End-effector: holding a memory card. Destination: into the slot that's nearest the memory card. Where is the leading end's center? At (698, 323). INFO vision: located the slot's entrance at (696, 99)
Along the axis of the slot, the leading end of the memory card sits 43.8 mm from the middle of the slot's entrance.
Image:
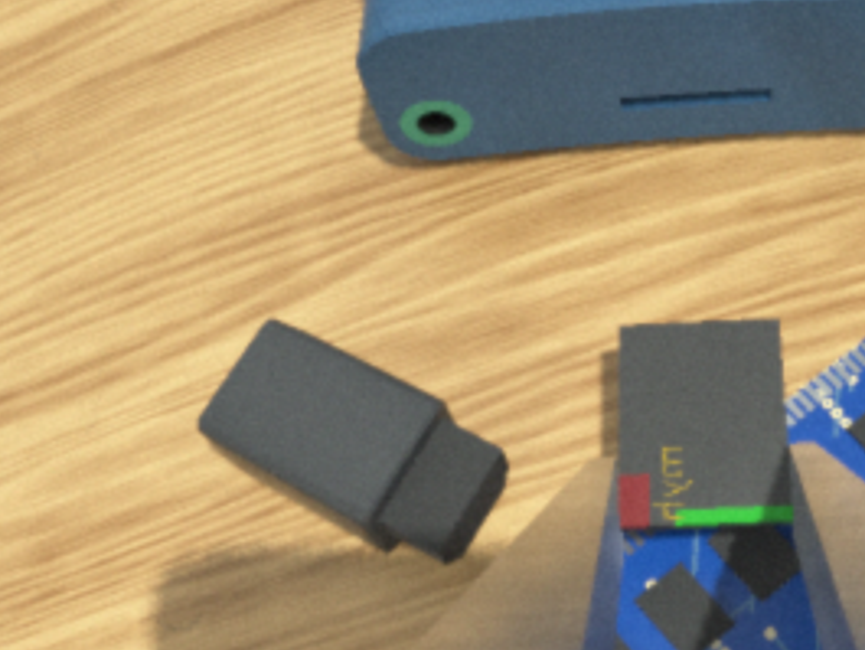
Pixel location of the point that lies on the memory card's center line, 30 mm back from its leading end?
(706, 512)
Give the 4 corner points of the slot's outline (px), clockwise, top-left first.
(620, 98), (772, 88), (771, 101), (621, 110)
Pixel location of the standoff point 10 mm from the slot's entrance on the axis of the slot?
(700, 145)
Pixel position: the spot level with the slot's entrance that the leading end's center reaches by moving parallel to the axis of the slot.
(682, 98)
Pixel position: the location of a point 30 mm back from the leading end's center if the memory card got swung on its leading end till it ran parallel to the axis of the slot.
(712, 512)
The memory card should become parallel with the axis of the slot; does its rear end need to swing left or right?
right
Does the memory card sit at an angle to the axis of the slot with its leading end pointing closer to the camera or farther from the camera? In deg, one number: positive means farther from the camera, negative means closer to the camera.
0.5
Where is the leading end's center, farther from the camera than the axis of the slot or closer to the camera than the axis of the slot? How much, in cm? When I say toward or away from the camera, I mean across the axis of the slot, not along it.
closer, 0.05 cm
